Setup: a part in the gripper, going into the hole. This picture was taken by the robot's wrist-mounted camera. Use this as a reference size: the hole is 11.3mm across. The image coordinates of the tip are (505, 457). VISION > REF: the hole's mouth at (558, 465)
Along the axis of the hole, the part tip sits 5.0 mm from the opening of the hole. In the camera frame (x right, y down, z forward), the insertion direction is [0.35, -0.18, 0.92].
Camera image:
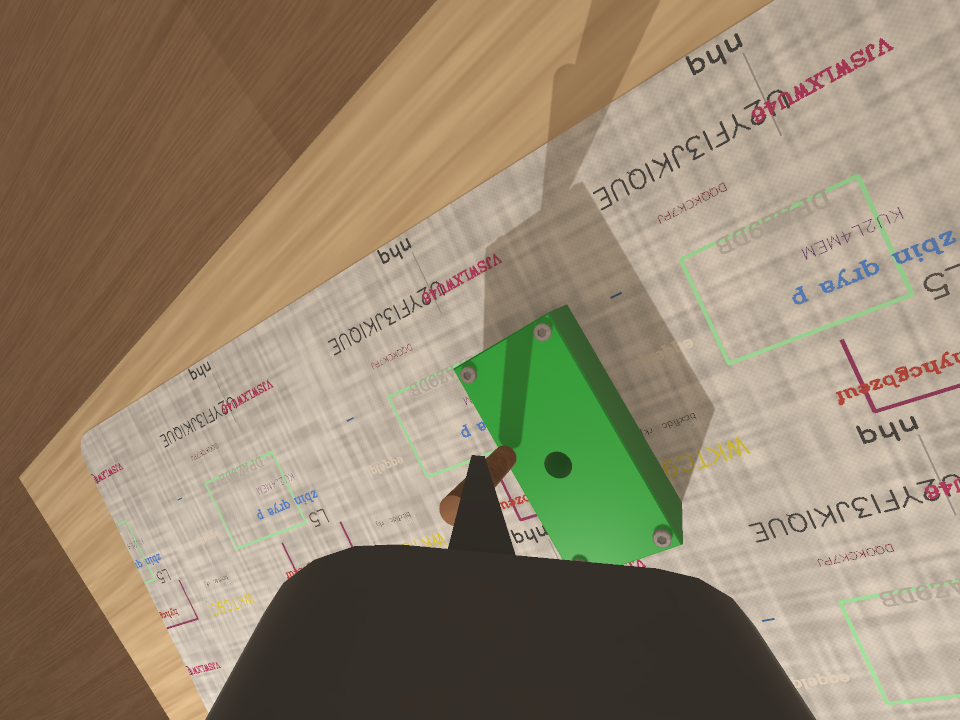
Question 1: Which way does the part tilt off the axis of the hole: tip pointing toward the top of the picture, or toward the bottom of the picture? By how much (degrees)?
down, 4°
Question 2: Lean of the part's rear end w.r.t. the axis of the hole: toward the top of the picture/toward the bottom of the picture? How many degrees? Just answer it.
up, 4°
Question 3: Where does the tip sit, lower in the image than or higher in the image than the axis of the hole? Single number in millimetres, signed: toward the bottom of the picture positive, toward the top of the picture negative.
-2.3
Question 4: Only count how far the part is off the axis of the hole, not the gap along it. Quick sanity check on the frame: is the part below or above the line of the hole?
Above
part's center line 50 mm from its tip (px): (459, 505)
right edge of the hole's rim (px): (572, 467)
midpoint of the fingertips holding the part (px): (475, 483)
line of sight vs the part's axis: 24°
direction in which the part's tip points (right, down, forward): [0.33, -0.12, 0.94]
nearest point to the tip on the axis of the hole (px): (555, 469)
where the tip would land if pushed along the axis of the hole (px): (508, 452)
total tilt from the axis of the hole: 4°
